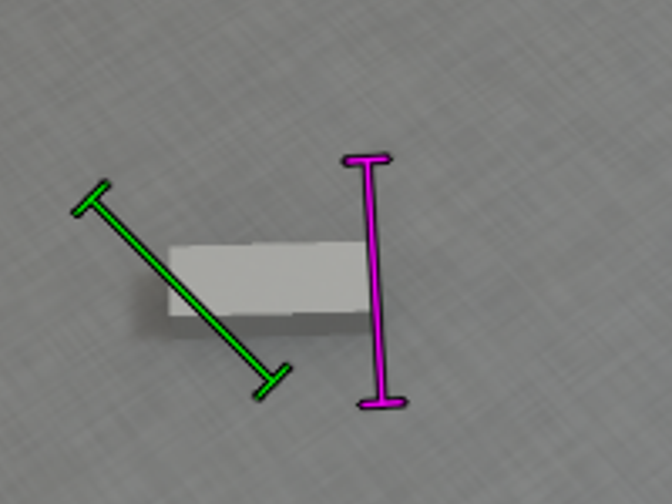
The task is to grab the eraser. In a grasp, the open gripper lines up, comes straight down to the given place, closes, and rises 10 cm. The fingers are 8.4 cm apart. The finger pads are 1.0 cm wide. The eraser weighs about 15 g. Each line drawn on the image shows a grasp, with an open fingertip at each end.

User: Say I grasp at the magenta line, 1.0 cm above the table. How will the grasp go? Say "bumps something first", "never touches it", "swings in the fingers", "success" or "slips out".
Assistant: success
